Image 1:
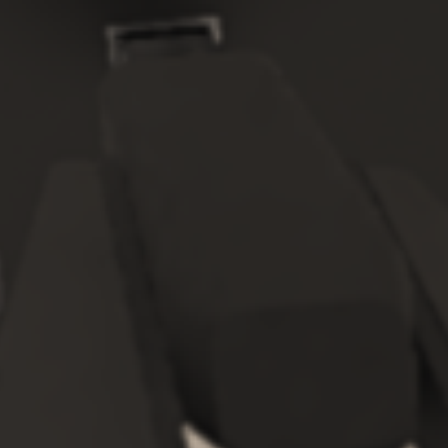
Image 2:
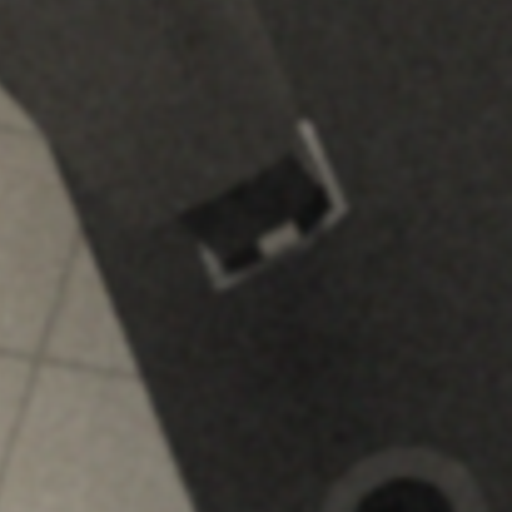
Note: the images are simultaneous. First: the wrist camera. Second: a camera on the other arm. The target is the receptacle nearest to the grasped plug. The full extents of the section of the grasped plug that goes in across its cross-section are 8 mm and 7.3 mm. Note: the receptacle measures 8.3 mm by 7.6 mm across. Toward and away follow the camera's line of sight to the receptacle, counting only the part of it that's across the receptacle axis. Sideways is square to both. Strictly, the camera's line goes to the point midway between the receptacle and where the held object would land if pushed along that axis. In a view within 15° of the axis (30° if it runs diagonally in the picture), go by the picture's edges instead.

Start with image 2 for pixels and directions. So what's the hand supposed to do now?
Tilt the grasped plug's tail end 7.1° right, pivoting on its leading end. Then push it straight in.
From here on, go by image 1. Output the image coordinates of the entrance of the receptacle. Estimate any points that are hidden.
(166, 69)
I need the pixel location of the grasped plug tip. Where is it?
(170, 79)
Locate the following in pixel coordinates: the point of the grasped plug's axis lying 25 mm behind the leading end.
(222, 191)
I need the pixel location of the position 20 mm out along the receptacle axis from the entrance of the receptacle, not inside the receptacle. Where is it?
(210, 184)
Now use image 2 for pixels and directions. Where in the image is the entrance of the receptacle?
(259, 195)
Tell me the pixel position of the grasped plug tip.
(251, 179)
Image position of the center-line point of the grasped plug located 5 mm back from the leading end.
(222, 145)
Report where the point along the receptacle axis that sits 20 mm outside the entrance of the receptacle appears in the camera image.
(180, 28)
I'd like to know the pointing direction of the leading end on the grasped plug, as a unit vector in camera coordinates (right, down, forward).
[0.28, 0.45, 0.85]
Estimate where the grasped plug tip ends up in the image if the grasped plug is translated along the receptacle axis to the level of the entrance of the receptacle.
(258, 195)
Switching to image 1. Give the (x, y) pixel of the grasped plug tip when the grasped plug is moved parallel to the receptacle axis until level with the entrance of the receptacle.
(166, 69)
